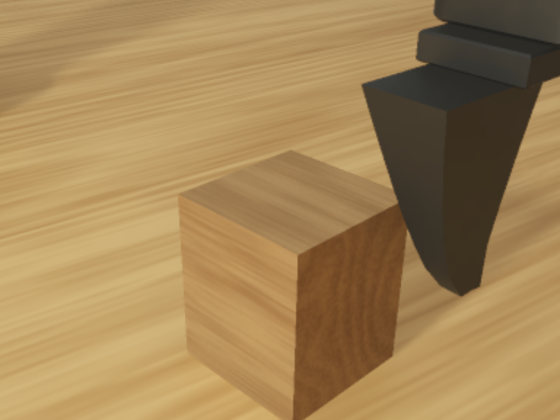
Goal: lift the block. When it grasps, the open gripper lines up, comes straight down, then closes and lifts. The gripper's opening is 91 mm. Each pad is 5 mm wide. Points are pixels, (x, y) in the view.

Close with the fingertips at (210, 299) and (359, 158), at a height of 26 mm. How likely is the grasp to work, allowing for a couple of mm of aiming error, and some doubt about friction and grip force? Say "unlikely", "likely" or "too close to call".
too close to call
